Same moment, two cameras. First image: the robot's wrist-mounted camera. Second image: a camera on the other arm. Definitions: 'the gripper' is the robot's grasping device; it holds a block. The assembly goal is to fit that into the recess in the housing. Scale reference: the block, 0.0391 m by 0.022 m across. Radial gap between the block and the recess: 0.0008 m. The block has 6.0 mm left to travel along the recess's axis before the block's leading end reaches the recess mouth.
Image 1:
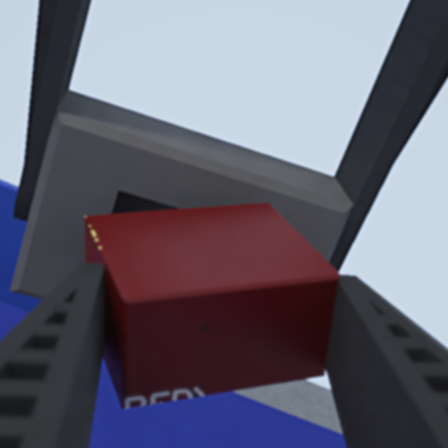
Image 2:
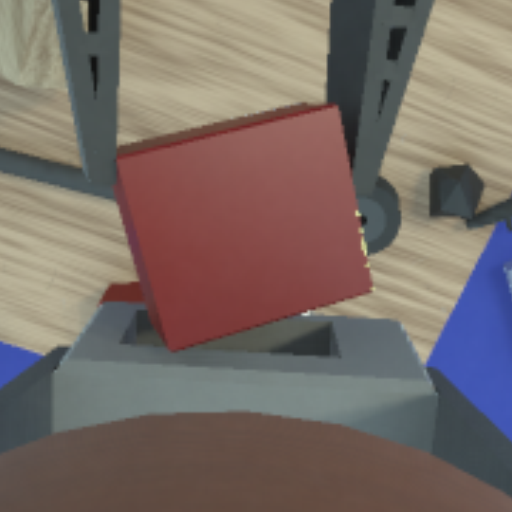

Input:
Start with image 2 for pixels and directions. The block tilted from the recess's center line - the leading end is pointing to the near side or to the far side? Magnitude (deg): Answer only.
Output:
far side, 1°
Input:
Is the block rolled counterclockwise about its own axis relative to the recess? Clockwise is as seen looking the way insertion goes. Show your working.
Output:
Across its leading end, its midline runs from (163, 338) to (350, 282)
Matched to the recess, that would run from (162, 330) to (356, 288)
So it's rolled about 16° counterclockwise
=> yes
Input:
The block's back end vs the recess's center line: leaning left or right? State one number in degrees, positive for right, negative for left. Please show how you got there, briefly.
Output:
Leading end at (259, 309)
30 mm back along its center line: (222, 153)
If it were straight, that would be at (269, 150)
The difference has a component of 47.2 px left
At about 5.56 px/mm, that's 47.2 / 5.56 = 8.5 mm
Its back end leans asin(8.5 / 30) = 16° that way, so its leading end points right
=> -16
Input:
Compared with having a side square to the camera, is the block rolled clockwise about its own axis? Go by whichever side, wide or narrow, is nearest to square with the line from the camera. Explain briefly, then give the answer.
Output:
Across its leading end, its midline runs from (163, 338) to (350, 282)
Square to the camera, that would run from (162, 332) to (355, 286)
So it's rolled about 12° counterclockwise
=> no
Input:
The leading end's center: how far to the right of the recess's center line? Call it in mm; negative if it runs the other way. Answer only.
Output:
+4.8
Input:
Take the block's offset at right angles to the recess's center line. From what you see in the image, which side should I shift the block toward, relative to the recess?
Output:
The left
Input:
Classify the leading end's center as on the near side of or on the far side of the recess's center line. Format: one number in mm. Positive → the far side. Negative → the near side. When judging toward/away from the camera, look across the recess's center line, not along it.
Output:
-3.6
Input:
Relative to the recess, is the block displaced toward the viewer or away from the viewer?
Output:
Toward the viewer
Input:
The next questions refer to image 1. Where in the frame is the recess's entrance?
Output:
(193, 265)
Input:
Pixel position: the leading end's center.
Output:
(177, 255)
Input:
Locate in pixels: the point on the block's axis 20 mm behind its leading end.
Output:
(207, 301)
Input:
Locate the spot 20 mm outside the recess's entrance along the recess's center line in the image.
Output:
(195, 306)
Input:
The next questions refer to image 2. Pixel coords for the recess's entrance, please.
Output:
(233, 332)
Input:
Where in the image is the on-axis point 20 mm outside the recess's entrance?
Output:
(238, 231)
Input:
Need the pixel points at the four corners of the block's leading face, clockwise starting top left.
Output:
(154, 325), (332, 273), (370, 293), (172, 352)
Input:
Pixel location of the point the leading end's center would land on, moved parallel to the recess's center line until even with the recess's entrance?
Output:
(257, 339)
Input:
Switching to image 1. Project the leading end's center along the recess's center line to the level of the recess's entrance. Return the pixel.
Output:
(177, 245)
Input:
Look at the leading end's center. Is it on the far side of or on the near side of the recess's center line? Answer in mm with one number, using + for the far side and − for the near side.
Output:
-5.0
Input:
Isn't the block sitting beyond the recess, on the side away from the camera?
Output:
No
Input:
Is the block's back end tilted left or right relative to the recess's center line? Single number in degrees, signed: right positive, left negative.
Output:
+16
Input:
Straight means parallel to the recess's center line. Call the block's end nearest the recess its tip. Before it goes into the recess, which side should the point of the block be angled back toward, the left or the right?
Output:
It should be angled back toward the right.
